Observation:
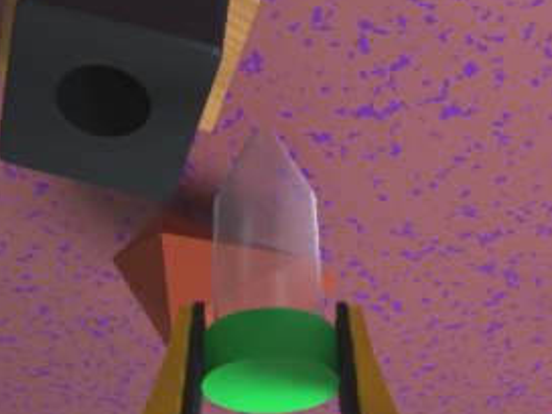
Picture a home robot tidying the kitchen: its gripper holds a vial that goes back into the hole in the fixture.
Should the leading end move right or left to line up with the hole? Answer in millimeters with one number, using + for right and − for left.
-31.5

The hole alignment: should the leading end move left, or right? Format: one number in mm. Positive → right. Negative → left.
-31.5

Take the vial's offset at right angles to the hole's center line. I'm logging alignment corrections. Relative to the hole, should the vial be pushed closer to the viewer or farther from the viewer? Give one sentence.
It should be pushed farther from the viewer.

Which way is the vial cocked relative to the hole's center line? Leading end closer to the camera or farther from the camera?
closer

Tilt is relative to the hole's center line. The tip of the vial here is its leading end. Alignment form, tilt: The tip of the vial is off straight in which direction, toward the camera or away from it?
The tip is off straight by 4° toward the camera.

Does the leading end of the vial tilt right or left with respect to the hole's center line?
left

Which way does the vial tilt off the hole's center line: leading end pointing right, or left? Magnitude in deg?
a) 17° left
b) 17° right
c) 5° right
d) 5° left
d
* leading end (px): (262, 134)
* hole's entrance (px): (103, 102)
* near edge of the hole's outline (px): (106, 65)
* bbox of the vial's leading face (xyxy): [251, 126, 274, 142]
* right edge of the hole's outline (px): (151, 110)
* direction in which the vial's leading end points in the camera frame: [-0.03, -0.73, 0.68]

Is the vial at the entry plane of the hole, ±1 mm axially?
no
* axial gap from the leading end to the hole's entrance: 12.1 mm
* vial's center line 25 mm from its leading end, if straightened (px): (255, 240)
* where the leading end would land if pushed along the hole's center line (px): (265, 91)
